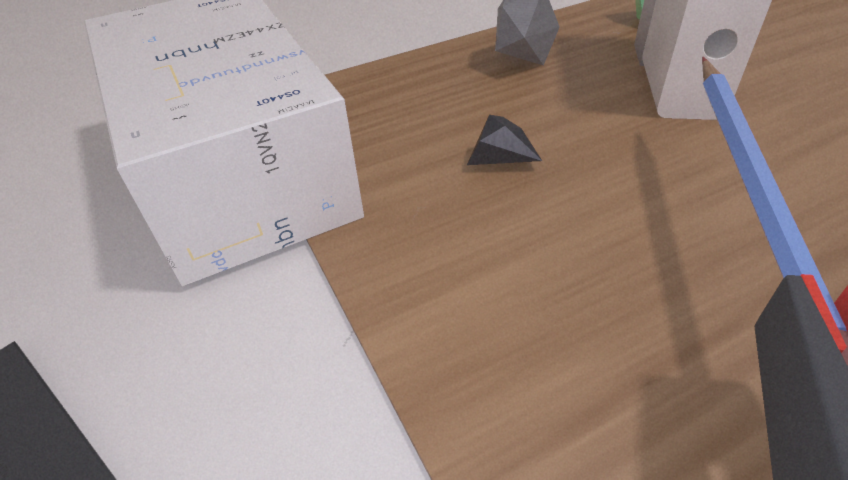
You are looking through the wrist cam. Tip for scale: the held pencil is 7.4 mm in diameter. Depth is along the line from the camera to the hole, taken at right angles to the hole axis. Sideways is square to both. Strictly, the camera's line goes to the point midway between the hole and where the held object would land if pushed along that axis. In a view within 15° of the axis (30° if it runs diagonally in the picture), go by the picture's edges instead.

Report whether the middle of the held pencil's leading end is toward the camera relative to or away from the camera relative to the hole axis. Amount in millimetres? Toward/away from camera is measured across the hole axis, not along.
5.4 mm toward

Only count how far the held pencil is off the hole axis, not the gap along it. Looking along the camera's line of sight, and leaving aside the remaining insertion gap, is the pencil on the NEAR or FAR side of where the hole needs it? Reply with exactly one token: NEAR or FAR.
NEAR

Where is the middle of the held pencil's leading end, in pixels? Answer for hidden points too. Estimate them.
(703, 57)

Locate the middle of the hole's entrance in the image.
(720, 44)

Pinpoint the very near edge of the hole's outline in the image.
(715, 32)

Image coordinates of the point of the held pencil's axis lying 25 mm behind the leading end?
(720, 96)

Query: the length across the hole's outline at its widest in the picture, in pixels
36

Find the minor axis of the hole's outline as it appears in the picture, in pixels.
26

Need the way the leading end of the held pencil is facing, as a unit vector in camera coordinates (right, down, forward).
[0.12, -0.71, 0.69]

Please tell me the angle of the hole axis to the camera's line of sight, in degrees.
31

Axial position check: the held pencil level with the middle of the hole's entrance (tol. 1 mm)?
no

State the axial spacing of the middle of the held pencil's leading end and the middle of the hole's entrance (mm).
10.9

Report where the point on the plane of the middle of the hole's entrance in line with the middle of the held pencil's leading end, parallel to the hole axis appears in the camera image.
(696, 42)
